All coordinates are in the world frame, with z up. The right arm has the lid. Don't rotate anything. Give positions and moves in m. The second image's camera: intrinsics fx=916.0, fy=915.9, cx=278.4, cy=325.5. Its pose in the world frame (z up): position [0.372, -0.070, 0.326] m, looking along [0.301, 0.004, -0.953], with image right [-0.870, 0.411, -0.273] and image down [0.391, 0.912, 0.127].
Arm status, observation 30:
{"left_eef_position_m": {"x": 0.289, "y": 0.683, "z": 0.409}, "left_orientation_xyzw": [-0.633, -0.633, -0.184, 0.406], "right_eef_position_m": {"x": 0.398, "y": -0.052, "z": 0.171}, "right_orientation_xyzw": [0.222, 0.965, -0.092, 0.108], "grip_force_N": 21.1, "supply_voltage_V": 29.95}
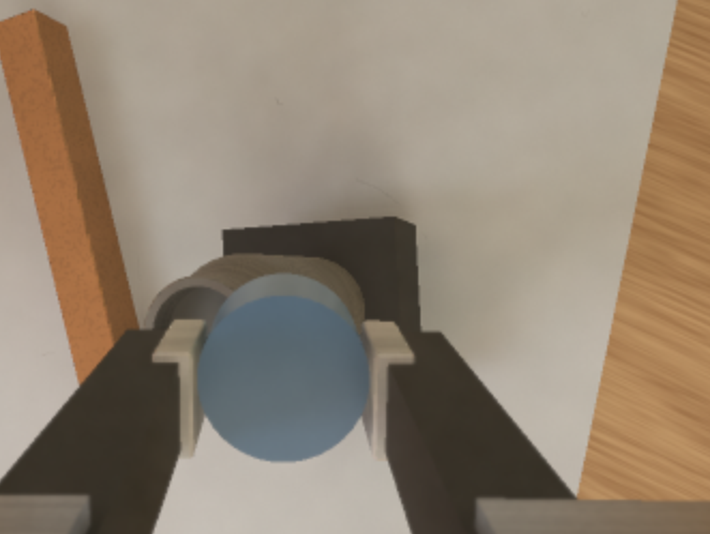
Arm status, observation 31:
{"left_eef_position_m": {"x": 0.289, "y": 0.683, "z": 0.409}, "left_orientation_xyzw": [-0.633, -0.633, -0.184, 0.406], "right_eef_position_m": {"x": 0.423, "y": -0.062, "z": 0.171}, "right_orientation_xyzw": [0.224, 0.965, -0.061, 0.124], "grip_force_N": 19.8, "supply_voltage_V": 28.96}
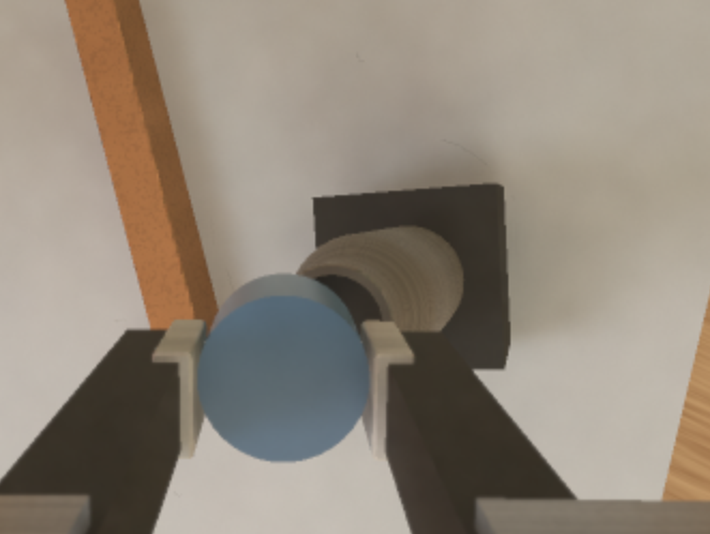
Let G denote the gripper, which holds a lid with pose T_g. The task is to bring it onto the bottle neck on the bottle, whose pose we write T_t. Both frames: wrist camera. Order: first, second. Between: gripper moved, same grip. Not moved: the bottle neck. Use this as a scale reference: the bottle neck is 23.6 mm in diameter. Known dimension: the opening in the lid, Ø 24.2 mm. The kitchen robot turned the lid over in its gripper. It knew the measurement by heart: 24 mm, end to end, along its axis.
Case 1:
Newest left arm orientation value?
[-0.633, -0.633, -0.184, 0.406]
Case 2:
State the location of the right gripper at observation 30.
{"x": 0.398, "y": -0.052, "z": 0.171}
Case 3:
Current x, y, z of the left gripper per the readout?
{"x": 0.289, "y": 0.683, "z": 0.409}
